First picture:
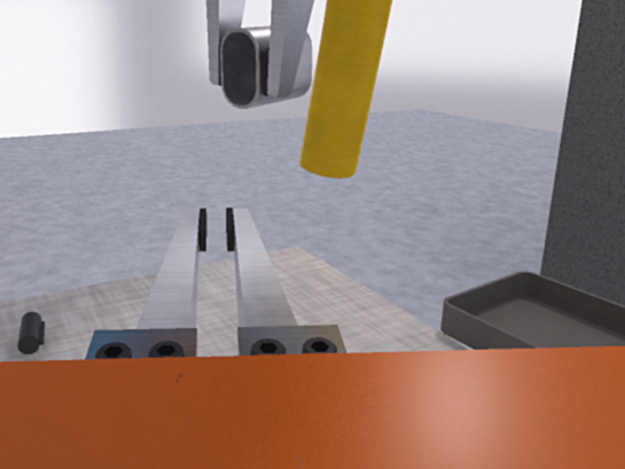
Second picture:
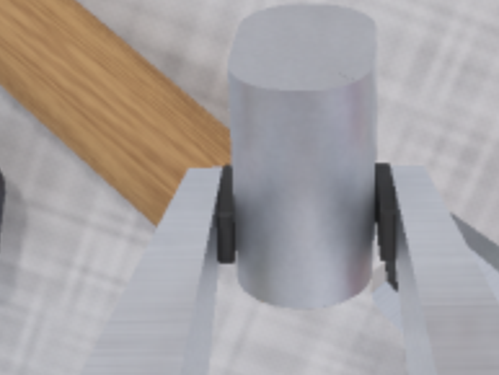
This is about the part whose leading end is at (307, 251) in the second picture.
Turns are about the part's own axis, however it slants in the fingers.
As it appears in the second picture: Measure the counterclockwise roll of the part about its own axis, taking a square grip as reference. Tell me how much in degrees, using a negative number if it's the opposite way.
-5

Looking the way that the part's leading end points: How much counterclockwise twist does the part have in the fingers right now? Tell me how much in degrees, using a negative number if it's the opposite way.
-5

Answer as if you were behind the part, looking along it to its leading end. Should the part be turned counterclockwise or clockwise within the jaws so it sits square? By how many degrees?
counterclockwise, 5°

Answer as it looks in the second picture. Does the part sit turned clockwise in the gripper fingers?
yes

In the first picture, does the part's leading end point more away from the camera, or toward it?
toward
